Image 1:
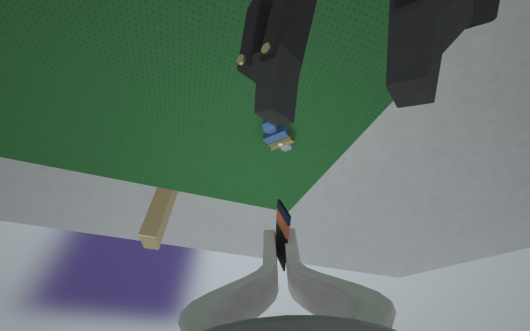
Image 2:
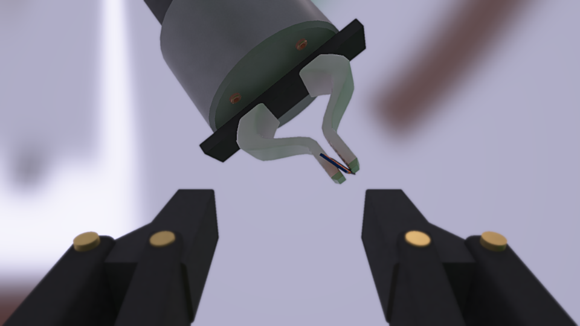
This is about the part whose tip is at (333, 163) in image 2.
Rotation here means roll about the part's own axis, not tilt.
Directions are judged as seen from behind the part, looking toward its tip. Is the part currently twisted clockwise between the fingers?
yes
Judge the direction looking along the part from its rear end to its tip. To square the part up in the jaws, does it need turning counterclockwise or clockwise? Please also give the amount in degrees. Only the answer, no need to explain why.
counterclockwise, 17°
